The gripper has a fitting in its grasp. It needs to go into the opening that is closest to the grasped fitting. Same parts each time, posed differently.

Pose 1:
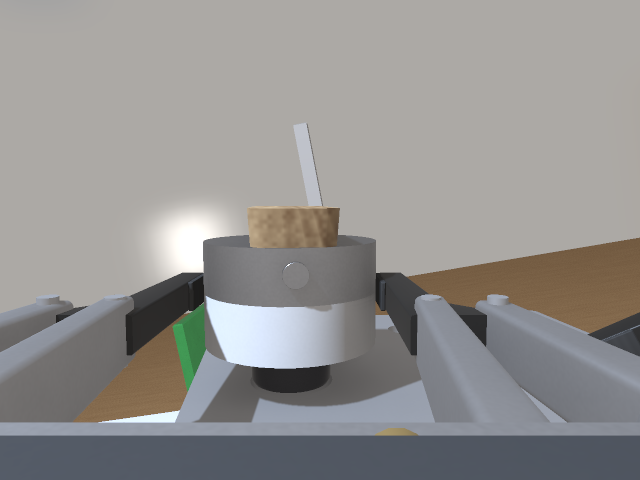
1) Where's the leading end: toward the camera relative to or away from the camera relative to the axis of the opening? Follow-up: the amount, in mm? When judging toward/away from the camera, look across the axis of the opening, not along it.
0.0 mm

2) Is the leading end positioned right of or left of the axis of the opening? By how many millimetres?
0.0 mm

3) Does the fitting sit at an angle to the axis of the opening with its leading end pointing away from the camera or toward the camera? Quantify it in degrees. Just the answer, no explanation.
0 degrees

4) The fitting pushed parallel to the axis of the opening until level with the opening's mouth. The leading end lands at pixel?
[291, 378]

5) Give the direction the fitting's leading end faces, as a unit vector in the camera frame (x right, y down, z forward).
[0.00, 1.00, 0.08]

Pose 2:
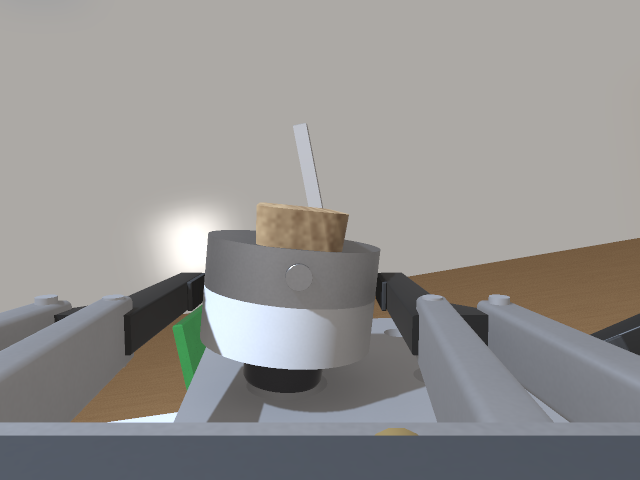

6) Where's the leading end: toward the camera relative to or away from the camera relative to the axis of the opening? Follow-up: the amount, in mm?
Toward, 2.0 mm

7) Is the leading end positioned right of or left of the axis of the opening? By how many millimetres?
Left, 1.7 mm

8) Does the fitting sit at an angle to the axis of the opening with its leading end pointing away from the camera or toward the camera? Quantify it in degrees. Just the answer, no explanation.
Away, 1 degree

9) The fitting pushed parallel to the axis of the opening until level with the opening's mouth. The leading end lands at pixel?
[282, 385]

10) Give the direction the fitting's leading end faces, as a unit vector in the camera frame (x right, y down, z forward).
[-0.10, 0.99, 0.08]

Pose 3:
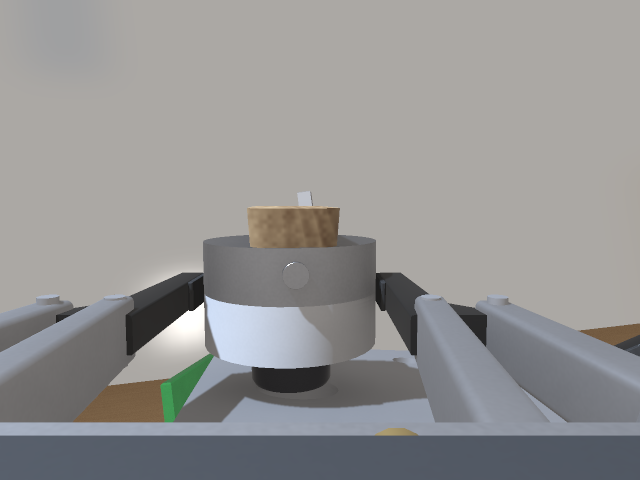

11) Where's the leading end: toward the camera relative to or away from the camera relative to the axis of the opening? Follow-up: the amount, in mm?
Away, 2.1 mm

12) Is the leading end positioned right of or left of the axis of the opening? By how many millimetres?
Left, 2.1 mm

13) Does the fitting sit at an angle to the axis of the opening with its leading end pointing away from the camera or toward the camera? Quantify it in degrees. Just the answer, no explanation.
Away, 9 degrees

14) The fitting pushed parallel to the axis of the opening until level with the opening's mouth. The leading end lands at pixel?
[291, 385]

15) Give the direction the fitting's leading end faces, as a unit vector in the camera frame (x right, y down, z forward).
[0.00, 1.00, 0.08]

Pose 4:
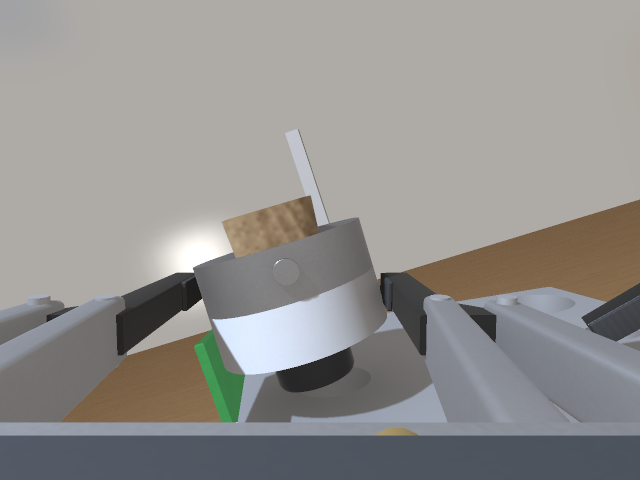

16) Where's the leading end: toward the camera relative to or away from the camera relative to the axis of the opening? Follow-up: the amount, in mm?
Toward, 10.8 mm

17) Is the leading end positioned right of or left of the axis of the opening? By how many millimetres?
Left, 5.1 mm

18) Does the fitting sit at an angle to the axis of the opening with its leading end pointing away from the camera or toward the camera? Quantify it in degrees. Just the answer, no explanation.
Toward, 1 degree

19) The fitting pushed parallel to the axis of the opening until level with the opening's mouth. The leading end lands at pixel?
[320, 394]

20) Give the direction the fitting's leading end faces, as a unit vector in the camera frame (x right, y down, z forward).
[0.29, 0.96, 0.07]

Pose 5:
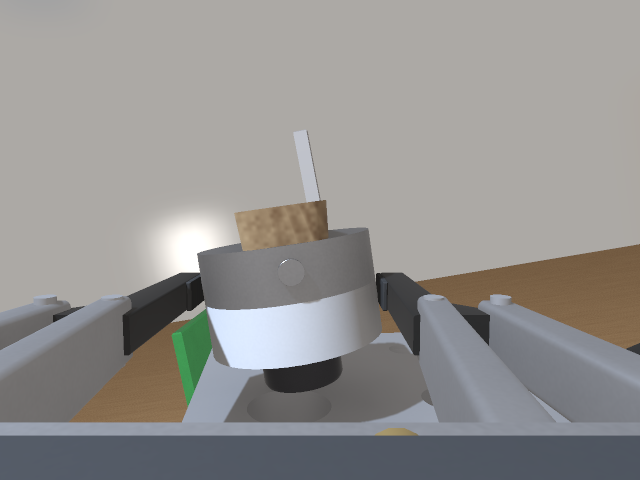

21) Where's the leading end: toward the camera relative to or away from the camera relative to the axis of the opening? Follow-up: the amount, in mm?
Away, 4.7 mm

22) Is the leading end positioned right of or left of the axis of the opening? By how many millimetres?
Right, 5.2 mm

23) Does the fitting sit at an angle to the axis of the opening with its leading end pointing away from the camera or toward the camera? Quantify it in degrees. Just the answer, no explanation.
Toward, 1 degree

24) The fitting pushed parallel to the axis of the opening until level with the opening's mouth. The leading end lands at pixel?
[304, 400]

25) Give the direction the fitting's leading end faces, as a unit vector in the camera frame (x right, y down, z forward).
[0.14, 0.99, 0.07]

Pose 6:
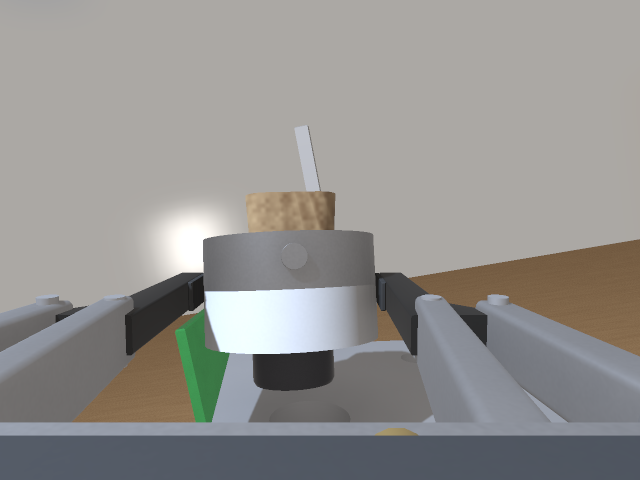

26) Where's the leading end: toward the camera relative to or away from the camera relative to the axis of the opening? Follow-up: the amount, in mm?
Toward, 4.9 mm

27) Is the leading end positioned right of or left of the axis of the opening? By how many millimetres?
Left, 5.3 mm

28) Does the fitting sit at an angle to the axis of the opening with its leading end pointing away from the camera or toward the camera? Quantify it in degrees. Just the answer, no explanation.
Toward, 9 degrees

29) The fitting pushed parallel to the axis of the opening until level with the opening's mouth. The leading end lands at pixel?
[294, 425]

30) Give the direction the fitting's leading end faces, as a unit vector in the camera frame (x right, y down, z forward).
[0.04, 1.00, -0.08]

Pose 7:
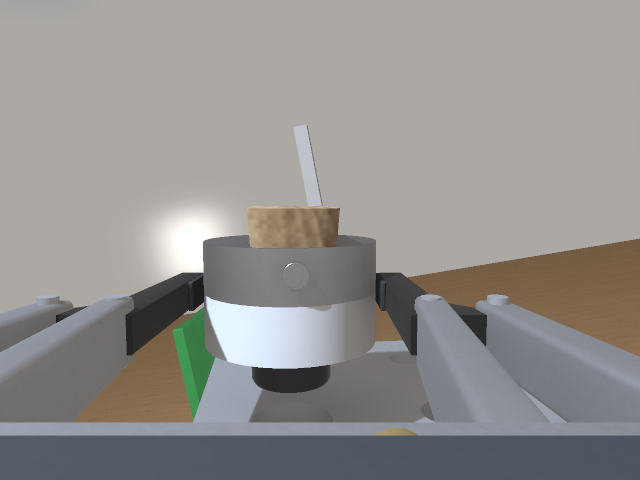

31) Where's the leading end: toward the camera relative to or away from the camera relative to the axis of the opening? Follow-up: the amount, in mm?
Away, 2.2 mm

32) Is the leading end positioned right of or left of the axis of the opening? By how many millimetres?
Left, 0.1 mm

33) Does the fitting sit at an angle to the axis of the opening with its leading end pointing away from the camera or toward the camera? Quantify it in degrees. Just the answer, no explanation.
0 degrees

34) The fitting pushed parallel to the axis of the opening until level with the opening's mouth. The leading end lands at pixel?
[291, 417]

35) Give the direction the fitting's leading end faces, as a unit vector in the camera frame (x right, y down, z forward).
[0.00, 1.00, 0.08]

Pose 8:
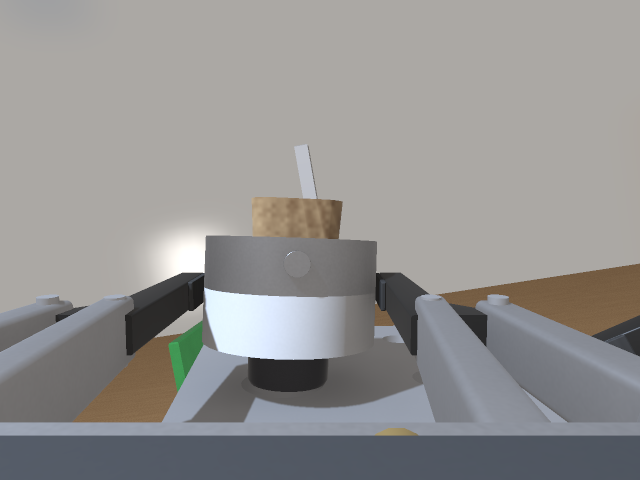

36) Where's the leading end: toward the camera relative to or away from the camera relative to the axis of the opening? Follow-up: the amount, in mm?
Toward, 1.8 mm

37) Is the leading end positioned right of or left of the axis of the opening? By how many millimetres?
Right, 1.6 mm

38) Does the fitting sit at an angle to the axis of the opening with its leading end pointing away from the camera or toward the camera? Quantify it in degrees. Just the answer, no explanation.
Toward, 3 degrees

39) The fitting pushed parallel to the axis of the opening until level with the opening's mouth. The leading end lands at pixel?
[287, 384]

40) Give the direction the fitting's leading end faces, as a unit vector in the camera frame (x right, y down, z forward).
[-0.03, 1.00, -0.02]
